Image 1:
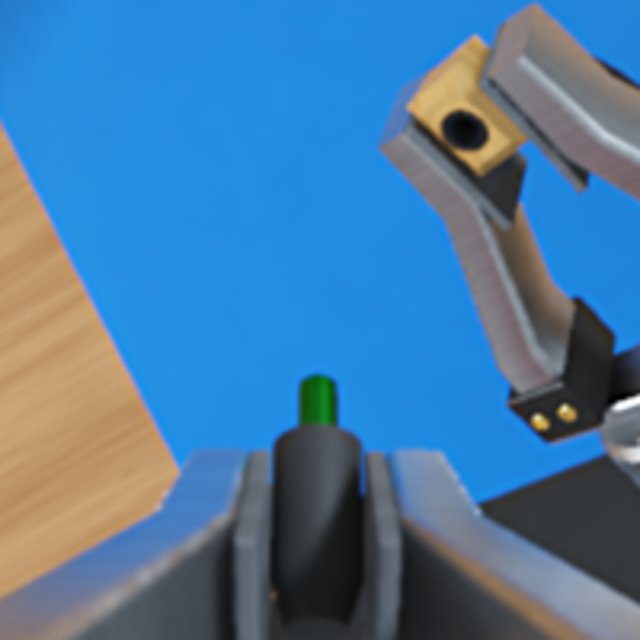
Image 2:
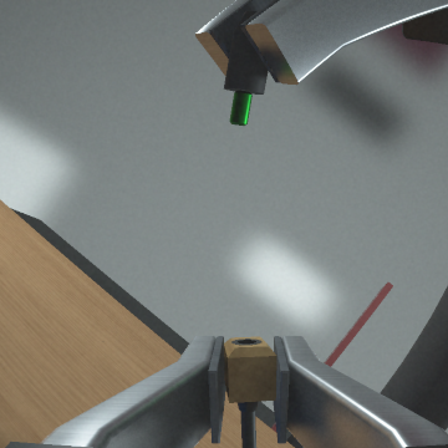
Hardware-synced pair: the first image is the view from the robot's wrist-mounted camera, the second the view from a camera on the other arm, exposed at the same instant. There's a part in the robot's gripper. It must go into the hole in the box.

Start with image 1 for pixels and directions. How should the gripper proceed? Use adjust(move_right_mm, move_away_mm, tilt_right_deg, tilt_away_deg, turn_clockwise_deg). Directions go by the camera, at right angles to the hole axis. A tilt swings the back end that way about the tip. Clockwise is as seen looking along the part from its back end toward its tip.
adjust(1.5, -1.1, -22, 1, 0)
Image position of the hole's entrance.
(464, 131)
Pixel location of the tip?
(318, 381)
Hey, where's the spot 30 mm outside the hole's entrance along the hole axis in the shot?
(414, 224)
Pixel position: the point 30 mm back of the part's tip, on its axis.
(316, 579)
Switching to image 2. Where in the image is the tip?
(238, 125)
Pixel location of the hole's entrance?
(246, 342)
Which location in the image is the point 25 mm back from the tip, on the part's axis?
(251, 49)
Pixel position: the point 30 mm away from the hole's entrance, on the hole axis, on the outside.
(245, 243)
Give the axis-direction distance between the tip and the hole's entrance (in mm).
67.2 mm
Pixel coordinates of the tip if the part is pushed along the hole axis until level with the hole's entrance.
(241, 341)
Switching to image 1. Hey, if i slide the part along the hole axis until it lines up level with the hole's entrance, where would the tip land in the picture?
(455, 131)
